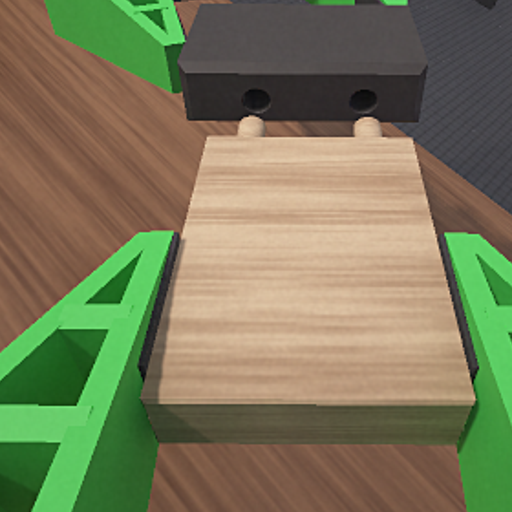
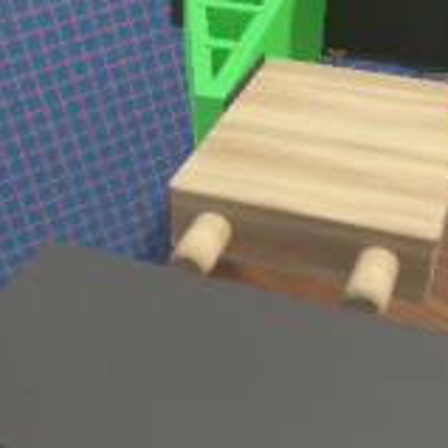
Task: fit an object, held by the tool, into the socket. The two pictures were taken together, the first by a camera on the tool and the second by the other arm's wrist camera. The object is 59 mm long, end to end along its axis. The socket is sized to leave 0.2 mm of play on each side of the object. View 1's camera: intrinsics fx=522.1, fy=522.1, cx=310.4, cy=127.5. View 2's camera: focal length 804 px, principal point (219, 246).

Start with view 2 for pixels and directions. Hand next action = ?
It's lined up and straight, so slide it straight in.

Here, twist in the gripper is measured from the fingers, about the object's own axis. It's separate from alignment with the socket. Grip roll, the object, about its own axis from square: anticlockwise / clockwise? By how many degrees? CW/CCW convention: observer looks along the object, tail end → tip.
0.0 deg
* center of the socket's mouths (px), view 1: (310, 101)
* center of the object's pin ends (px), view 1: (309, 125)
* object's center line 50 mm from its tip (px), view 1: (308, 354)
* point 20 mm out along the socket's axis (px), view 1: (309, 160)
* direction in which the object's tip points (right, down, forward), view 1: [0.00, -0.61, 0.79]
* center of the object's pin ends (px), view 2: (271, 288)
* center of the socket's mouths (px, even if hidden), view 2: (249, 332)
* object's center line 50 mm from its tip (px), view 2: (356, 120)
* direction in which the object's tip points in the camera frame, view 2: [-0.35, 0.56, -0.75]
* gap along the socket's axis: 9.0 mm
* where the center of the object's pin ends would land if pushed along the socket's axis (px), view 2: (249, 332)
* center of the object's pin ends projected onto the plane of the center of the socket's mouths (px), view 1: (310, 101)
